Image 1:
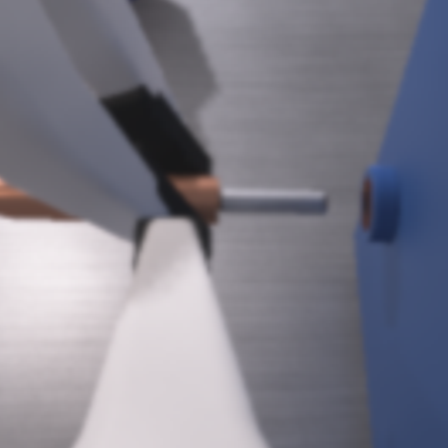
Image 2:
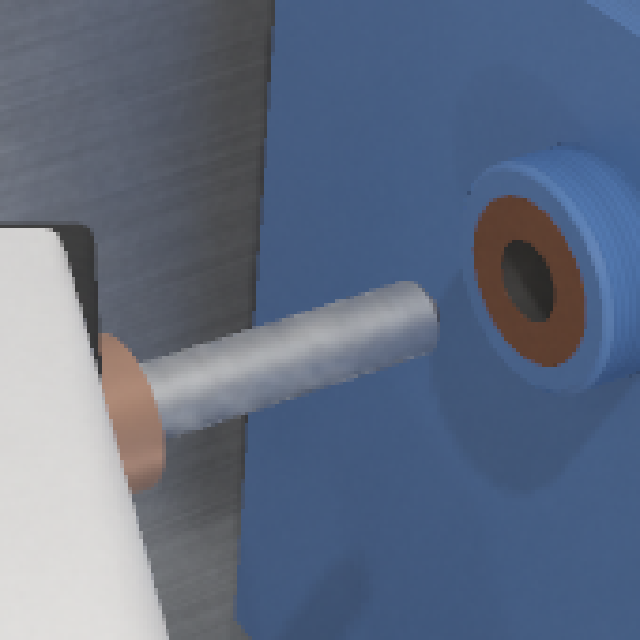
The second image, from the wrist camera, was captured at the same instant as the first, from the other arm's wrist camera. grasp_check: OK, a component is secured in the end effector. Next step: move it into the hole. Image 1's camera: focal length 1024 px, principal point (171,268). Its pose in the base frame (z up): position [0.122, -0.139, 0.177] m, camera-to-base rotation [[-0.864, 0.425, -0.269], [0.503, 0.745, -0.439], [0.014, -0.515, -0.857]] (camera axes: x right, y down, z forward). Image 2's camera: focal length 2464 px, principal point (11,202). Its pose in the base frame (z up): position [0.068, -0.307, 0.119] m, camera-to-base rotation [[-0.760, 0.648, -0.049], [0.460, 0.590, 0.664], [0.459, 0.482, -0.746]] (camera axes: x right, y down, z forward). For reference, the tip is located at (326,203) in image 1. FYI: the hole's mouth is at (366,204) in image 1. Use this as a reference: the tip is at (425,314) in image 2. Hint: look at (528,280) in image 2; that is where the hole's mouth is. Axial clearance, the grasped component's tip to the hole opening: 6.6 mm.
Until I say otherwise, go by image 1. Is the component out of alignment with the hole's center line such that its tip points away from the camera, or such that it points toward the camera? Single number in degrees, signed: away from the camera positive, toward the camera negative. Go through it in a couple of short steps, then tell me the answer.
If it were straight, the component would be seen about 81° from end-on
It's seen about 81° from end-on
Its back end leans 81 - 81 = 0°
=> 0
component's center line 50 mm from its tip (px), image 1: (25,196)
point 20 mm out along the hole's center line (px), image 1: (246,201)
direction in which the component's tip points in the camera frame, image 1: [1.00, 0.02, 0.00]
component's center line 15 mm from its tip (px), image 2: (175,394)
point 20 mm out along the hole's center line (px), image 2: (204,385)
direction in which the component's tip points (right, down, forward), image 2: [0.89, -0.25, 0.39]
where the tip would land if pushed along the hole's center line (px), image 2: (528,281)
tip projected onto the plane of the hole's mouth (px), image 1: (366,204)
